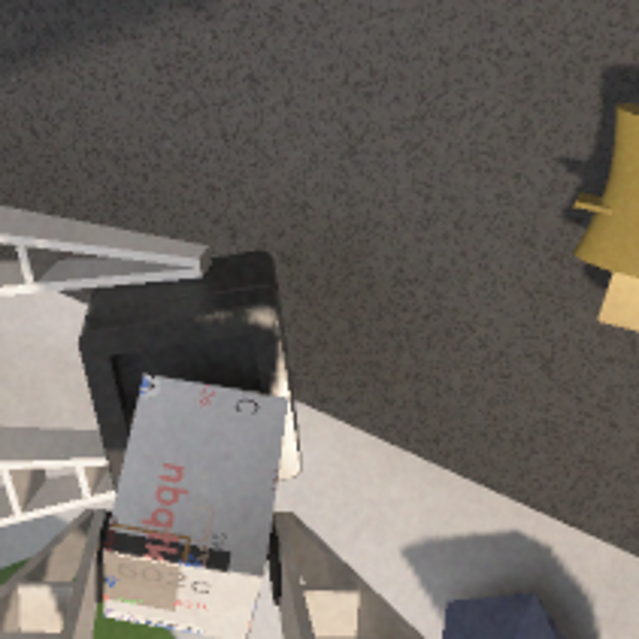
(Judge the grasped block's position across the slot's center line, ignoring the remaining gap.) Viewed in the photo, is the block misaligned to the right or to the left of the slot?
Right
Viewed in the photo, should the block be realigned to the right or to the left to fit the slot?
Left
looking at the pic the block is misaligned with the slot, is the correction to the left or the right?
to the left
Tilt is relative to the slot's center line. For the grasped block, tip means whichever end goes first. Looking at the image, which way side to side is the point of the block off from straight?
Right
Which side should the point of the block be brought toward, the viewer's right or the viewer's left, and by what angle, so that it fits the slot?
The viewer's left, 7.0°
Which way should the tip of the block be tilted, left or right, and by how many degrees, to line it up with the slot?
Left, 7.0 degrees
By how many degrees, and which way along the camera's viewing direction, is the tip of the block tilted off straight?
26.4° toward the camera
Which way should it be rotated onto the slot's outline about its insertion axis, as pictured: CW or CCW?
CCW
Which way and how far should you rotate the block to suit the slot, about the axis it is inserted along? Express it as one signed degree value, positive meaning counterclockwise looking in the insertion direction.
+16.3°
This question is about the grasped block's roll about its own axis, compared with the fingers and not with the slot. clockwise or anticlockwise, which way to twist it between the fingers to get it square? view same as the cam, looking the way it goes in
anticlockwise
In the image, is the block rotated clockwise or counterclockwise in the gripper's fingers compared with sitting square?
clockwise
